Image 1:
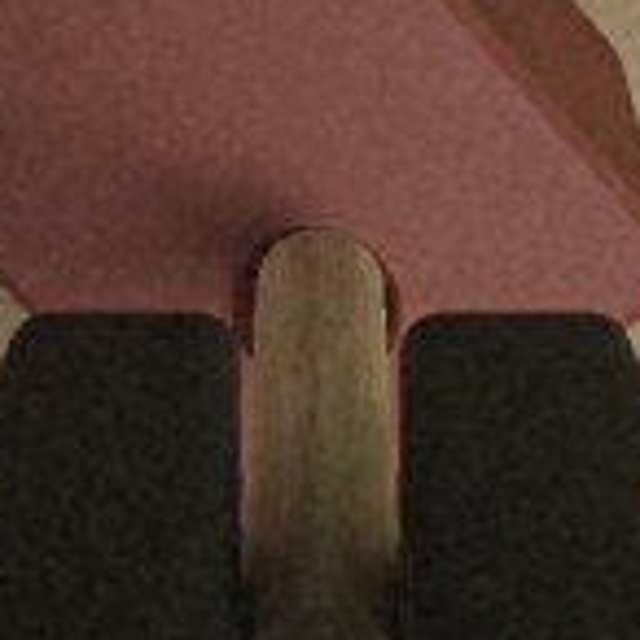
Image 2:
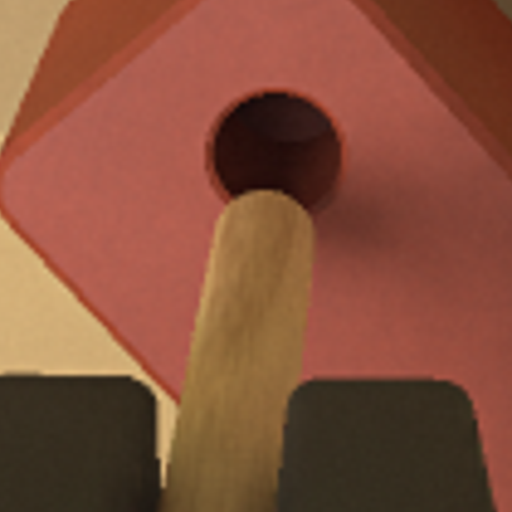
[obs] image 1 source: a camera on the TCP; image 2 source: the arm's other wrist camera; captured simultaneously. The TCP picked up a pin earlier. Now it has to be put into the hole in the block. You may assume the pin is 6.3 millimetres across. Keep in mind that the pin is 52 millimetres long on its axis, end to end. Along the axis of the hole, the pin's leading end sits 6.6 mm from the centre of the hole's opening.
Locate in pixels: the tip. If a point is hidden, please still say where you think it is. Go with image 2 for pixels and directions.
[264, 239]

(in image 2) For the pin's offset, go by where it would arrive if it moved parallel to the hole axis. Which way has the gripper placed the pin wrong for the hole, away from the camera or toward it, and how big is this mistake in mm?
Away from the camera, 3 mm.

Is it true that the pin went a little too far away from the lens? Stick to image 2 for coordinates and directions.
Yes

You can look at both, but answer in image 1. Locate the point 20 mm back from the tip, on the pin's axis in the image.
[320, 418]

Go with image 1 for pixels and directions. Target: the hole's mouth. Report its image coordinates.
[311, 312]

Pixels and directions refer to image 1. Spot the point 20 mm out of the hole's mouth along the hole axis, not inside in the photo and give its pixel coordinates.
[310, 438]

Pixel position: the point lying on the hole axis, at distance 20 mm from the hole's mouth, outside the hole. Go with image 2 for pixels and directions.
[260, 260]

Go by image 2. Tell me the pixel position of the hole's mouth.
[276, 157]

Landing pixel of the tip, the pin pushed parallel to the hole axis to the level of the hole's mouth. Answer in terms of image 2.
[270, 205]

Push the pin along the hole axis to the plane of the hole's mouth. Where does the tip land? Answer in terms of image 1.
[320, 251]

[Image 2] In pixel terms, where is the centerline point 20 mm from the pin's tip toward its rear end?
[246, 354]

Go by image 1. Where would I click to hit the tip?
[320, 289]

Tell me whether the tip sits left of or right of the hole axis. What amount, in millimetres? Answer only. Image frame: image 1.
0 mm
